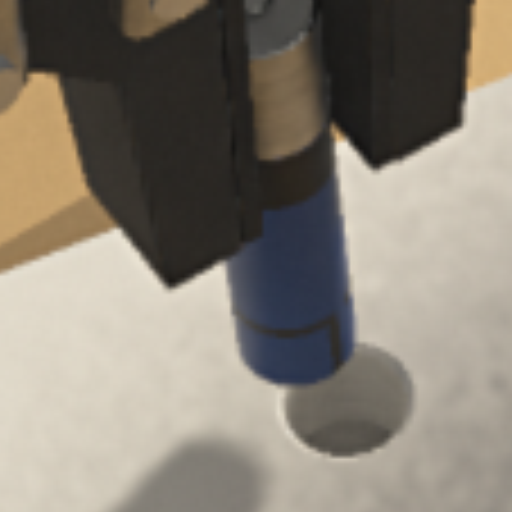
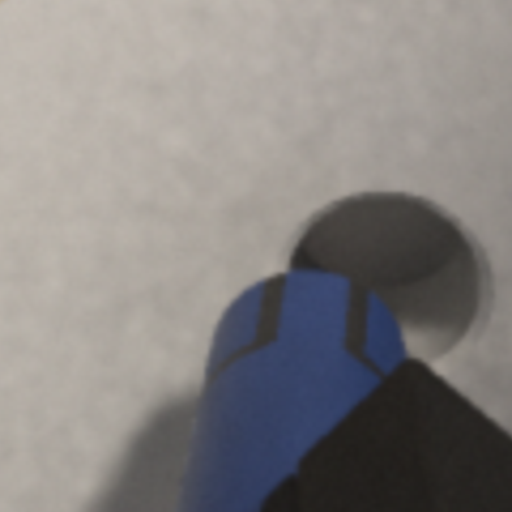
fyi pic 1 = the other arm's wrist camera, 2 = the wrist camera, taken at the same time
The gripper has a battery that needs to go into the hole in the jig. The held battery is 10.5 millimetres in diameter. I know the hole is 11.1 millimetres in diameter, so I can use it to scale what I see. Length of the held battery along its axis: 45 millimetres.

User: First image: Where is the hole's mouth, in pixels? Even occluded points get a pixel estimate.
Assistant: [345, 399]

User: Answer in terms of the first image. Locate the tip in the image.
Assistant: [297, 340]

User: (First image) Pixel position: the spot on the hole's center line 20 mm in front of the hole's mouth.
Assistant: [334, 268]

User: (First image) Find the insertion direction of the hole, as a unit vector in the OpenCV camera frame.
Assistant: [0.03, 0.55, 0.83]

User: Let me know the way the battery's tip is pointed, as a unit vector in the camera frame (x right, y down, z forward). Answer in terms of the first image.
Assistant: [0.05, 0.57, 0.82]

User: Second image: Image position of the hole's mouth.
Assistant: [383, 292]

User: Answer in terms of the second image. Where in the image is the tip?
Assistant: [308, 357]

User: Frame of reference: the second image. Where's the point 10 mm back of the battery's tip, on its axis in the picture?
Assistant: [297, 450]

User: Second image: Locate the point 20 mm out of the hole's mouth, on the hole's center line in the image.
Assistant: [385, 478]

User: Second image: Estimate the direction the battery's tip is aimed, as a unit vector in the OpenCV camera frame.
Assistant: [0.06, -0.31, 0.95]

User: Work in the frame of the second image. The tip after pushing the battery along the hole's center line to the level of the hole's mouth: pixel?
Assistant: [312, 290]

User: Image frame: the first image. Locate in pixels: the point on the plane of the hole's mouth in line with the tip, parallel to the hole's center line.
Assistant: [302, 391]

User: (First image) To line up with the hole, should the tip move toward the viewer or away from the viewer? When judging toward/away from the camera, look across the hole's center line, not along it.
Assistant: Toward

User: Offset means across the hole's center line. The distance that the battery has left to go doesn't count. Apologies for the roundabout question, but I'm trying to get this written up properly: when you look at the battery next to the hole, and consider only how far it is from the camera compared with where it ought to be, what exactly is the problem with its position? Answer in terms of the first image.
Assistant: It's too far from the camera

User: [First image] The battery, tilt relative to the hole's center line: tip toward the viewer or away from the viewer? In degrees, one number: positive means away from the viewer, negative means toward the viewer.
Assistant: -1

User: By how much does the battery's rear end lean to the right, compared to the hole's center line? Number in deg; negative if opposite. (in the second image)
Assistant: -2
